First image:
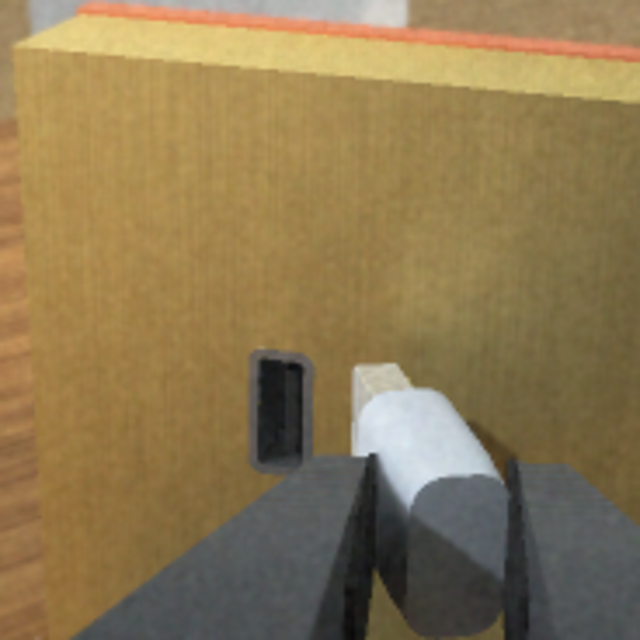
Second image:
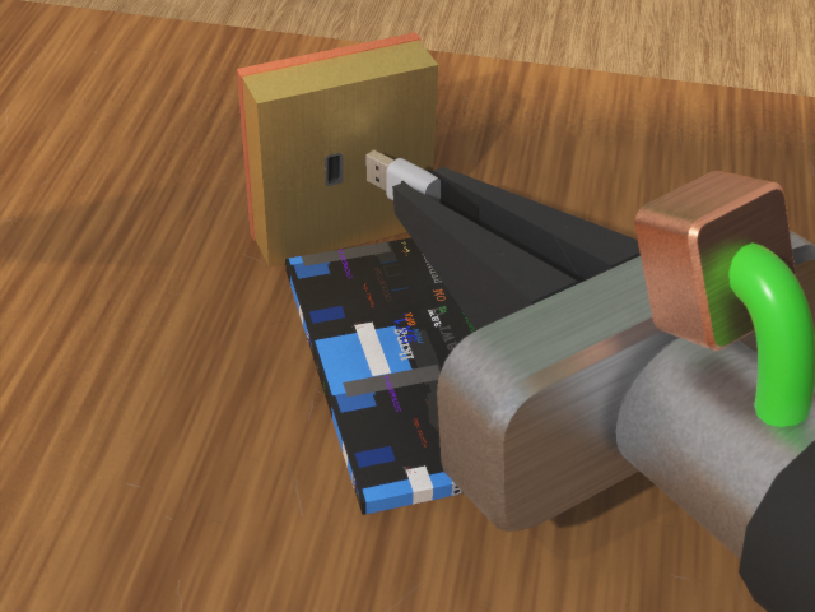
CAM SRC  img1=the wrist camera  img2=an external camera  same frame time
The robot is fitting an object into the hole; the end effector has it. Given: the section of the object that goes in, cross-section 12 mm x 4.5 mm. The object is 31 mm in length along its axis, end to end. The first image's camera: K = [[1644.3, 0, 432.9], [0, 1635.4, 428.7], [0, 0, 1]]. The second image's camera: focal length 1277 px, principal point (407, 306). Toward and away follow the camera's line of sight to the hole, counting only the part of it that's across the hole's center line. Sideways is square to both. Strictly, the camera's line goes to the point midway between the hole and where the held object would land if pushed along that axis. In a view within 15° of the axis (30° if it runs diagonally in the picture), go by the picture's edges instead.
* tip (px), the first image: (373, 419)
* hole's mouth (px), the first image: (280, 414)
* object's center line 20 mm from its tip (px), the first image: (424, 503)
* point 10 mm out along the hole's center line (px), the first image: (253, 453)
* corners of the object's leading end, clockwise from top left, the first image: (353, 364), (397, 362), (393, 472), (350, 475)
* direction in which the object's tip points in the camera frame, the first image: [-0.26, -0.38, 0.89]
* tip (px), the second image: (370, 165)
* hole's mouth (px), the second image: (334, 169)
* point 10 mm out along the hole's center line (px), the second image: (343, 185)
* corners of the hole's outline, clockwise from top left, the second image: (327, 157), (339, 154), (340, 181), (328, 184)
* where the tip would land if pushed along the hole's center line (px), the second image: (363, 153)
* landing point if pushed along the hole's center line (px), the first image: (389, 391)
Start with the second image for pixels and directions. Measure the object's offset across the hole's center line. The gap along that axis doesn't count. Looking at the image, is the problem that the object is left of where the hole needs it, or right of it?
It's right of it.
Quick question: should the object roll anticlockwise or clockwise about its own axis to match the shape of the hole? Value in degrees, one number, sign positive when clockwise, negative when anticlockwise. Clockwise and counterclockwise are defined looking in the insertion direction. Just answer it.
0.0
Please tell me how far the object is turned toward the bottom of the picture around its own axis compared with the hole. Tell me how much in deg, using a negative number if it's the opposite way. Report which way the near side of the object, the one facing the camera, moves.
0.0
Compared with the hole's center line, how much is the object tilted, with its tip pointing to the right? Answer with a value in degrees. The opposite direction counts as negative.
-24.6
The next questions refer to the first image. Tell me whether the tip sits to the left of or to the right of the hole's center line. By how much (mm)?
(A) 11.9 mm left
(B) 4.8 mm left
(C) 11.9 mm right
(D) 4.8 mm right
C
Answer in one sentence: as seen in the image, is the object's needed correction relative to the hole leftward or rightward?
Its needed correction is leftward.
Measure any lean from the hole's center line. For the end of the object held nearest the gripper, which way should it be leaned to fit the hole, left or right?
left
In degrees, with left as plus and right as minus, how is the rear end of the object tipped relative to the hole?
-26.2°
